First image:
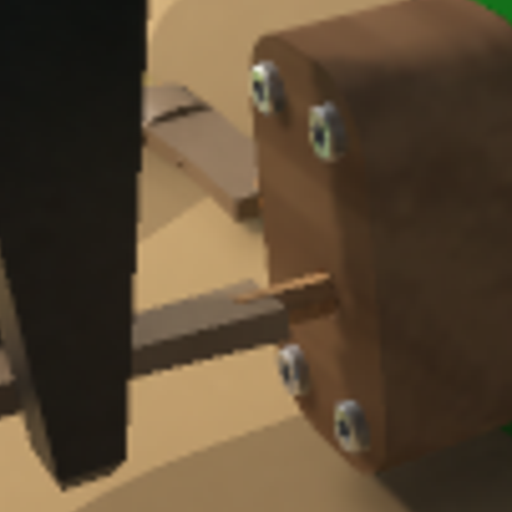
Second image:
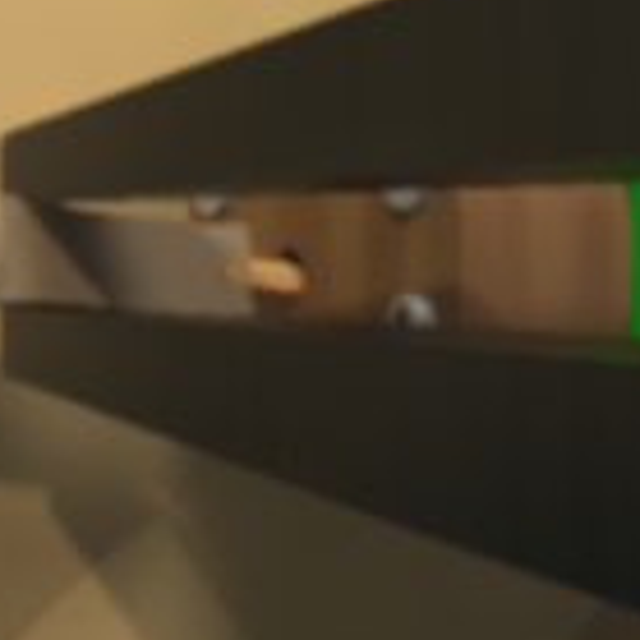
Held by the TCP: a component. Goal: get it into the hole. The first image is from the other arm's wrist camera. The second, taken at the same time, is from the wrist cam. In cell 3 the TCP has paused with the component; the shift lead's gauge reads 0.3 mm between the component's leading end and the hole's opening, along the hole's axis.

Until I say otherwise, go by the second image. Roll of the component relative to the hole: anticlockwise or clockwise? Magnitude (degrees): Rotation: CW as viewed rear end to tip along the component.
Hard to tell from this view: somewhere between 1° clockwise and 30° anticlockwise. A closer look or another angle would help.
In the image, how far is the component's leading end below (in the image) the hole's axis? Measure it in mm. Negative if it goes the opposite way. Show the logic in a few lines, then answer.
Tip at [290, 284], hole at [288, 270]
Gap along the axis ≈ 0.3 mm
Pushed straight in, it lands at [293, 284]
Its miss has a component of 13.4 px toward the bottom of the picture
Scale that way ≈ 10.59 px/mm
Offset = 13.4 / 10.59 = 1.3 mm
Answer: 1.3
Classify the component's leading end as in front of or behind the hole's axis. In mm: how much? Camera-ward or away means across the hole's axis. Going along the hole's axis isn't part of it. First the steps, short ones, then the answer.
The second image: tip at [290, 284], hole at [288, 270]
The first image: tip at [329, 293], hole at [327, 293]
Let g be the gap along the axis, d the offset away from the second image's camera, and s the offset downward in the second image
s ≈ 1.3 mm
In the second image it looks -0.1 mm out along the axis: 0.81 g + 0.59 d = -0.1
In the first image it looks 0.0 mm across the axis (down is positive): 0.87 d + 0.5 s = 0.0
Solving: g = 0.4 mm, d = -0.7 mm
Answer: in front, 0.7 mm
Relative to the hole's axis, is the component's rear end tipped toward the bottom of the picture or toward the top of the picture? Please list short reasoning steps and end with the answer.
Tip at [290, 284]
30 mm back along its center line: [6, 251]
If it were straight, that would be at [4, 283]
The difference has a component of 32.1 px toward the top of the picture
At about 11.29 px/mm, that's 32.1 / 11.29 = 2.8 mm
Its rear end leans asin(2.8 / 30) = 5° that way, so its tip points toward the bottom of the picture
Answer: up
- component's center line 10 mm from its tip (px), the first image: [220, 322]
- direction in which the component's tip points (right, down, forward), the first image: [0.89, -0.19, 0.42]
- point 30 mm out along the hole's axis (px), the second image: [4, 268]
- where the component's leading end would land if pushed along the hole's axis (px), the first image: [333, 291]
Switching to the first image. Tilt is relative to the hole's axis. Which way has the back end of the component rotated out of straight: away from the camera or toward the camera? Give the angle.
Away from the camera, 5°
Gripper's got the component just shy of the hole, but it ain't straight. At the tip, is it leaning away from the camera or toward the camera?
Toward
